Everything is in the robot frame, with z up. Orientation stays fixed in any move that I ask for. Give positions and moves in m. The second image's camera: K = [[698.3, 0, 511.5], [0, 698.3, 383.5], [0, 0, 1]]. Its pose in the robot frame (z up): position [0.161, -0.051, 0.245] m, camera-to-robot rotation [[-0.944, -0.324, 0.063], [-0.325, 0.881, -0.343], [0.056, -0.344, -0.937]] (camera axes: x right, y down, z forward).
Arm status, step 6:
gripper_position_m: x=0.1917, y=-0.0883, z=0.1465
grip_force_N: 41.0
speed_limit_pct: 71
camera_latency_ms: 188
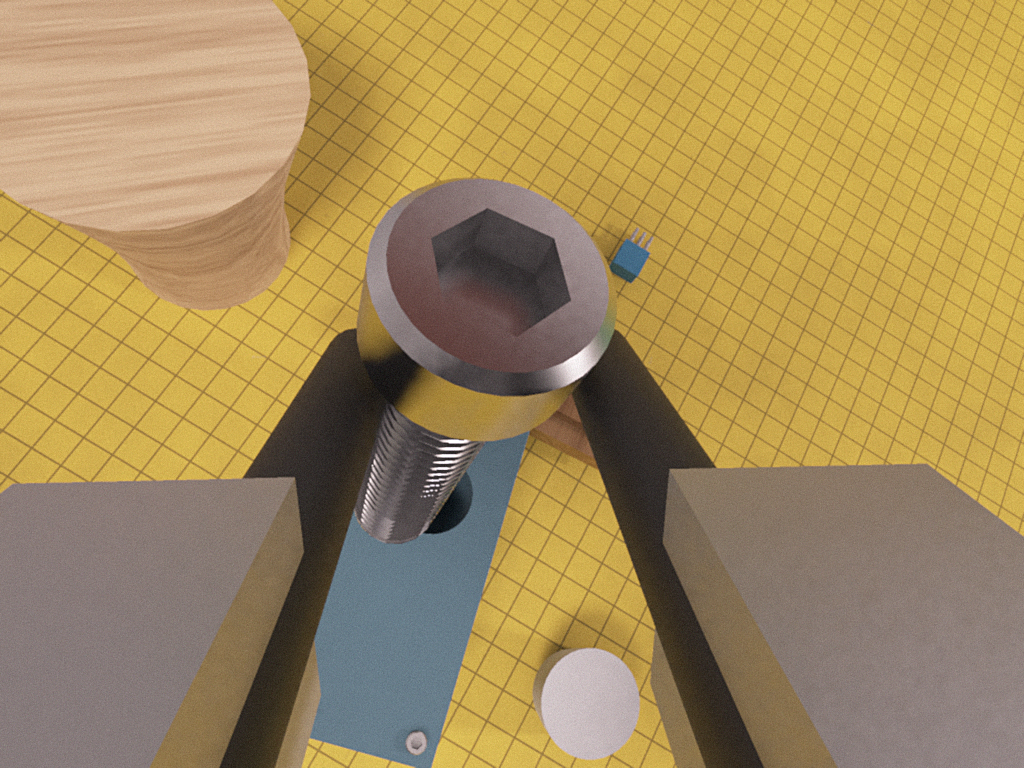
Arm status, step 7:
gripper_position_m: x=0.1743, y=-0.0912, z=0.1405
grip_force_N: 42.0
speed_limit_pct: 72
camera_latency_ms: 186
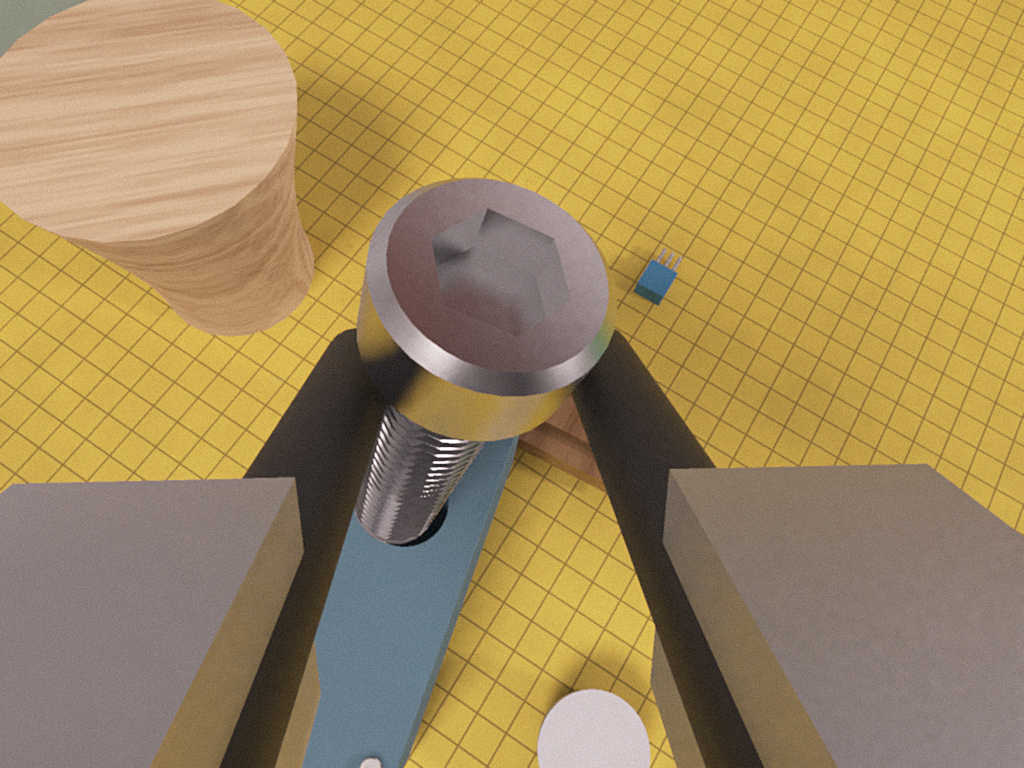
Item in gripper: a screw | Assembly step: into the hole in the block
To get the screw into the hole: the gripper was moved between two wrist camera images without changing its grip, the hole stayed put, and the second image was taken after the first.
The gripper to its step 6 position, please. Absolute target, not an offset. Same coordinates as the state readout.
x=0.1917, y=-0.0883, z=0.1465
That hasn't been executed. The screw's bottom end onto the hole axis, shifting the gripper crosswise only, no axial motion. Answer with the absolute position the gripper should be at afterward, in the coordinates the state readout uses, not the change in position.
x=0.1734, y=-0.0938, z=0.1405
